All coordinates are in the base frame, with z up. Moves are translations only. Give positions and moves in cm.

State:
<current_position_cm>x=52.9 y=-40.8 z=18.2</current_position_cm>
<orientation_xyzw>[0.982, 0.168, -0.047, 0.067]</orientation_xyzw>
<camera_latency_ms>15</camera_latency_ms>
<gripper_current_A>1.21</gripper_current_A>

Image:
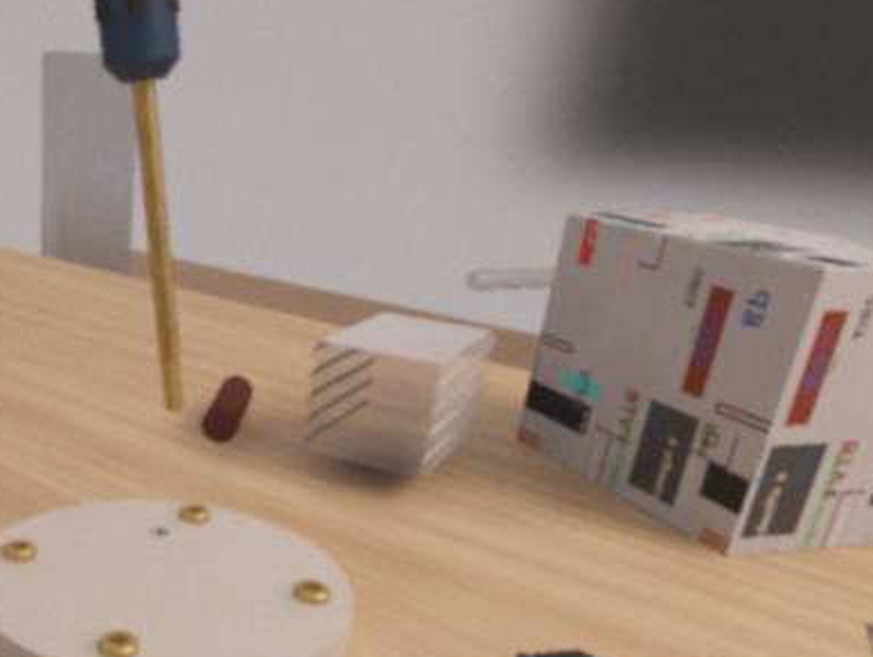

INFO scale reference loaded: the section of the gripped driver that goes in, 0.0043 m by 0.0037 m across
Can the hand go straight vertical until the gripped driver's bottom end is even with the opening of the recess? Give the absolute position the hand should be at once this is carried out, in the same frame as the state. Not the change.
x=52.9 y=-40.8 z=15.7

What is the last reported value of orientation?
[0.982, 0.168, -0.047, 0.067]
